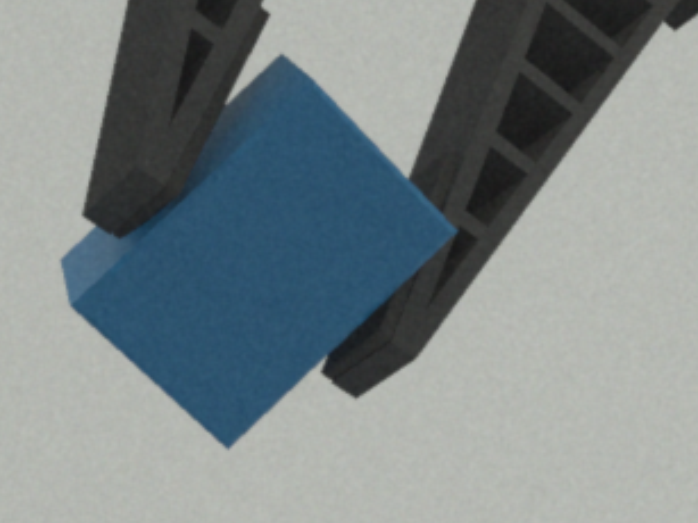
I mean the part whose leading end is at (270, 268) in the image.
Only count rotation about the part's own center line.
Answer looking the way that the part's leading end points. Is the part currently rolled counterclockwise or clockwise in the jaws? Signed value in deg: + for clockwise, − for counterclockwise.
-10
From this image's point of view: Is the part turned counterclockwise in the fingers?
no
